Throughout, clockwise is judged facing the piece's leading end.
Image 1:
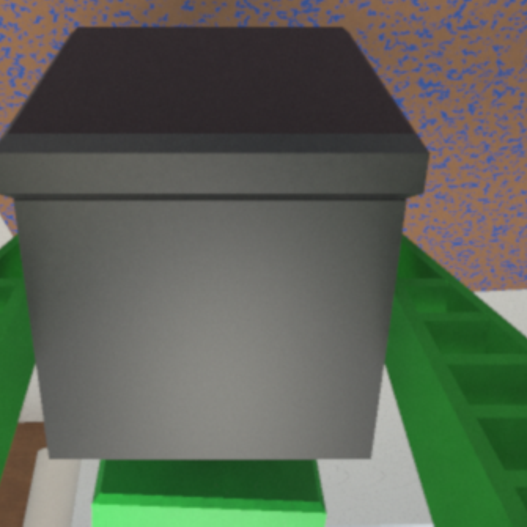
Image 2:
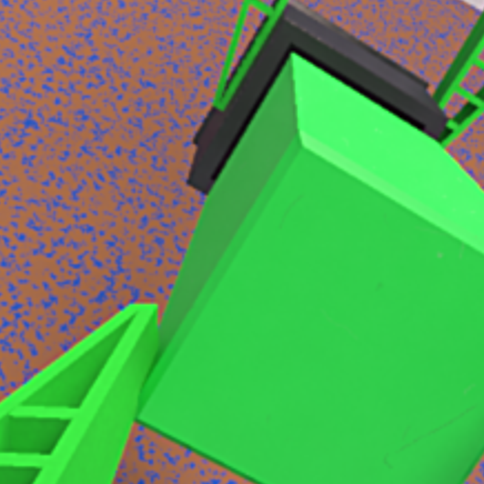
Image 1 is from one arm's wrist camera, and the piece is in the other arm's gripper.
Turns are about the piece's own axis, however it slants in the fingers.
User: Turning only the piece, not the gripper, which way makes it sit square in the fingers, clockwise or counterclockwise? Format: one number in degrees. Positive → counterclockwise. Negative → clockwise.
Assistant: -29
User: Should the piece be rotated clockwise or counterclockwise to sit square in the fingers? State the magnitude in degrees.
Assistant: 29° clockwise
